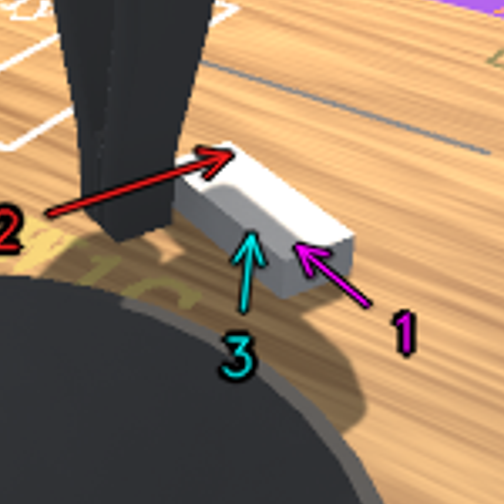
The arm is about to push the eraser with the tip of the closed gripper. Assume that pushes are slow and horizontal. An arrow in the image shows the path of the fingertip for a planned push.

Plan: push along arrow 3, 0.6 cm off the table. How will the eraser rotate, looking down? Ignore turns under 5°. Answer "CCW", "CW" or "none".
CCW
